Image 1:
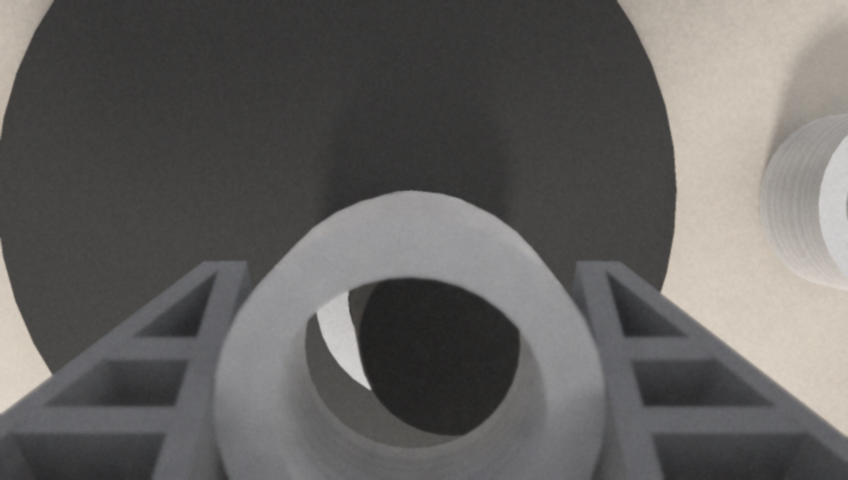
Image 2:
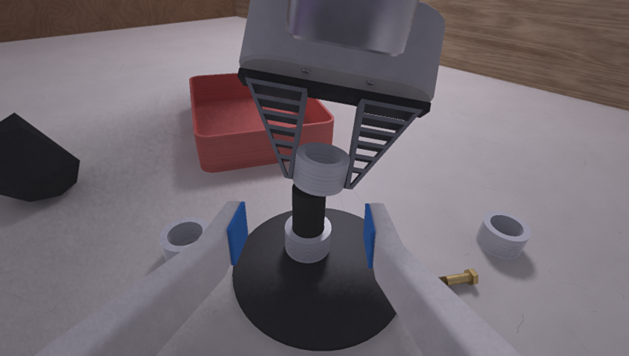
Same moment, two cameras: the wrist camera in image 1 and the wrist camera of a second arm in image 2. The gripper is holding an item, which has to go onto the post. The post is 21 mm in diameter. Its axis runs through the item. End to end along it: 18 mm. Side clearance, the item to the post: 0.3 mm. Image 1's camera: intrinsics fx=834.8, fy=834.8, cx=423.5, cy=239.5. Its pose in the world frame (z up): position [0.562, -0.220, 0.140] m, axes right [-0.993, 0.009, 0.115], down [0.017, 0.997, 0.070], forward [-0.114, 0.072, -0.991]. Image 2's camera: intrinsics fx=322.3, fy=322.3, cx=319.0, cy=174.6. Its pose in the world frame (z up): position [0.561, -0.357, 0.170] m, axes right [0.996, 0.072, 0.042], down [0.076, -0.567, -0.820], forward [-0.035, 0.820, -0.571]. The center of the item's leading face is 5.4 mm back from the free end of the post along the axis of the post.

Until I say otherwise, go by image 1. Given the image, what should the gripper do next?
Swing the item's back end 7 deg right and 5 deg up in the image, pivoting on its leading end. Move the item 5.2 mm right and 0.5 mm down in the image. Then push it straight on.
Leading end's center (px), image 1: (412, 346)
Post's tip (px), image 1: (456, 339)
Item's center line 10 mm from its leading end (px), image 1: (411, 378)
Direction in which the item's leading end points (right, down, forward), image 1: [0.00, -0.16, 0.99]
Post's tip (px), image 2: (309, 187)
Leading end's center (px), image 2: (318, 181)
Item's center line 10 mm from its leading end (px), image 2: (321, 167)
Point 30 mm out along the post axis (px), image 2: (310, 144)
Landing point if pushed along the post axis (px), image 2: (317, 188)
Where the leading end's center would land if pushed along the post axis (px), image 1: (407, 336)
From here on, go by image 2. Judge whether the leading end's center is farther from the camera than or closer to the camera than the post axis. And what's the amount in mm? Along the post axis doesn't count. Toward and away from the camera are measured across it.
0.9 mm closer
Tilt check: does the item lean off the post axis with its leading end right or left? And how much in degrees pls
7 deg left
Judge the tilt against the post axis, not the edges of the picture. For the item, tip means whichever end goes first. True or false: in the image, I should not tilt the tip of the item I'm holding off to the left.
True
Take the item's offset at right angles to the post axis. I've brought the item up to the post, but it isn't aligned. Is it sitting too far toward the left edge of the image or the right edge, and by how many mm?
The right edge, 5.2 mm
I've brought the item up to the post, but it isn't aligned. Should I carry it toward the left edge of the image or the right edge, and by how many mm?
The left edge, 5.2 mm
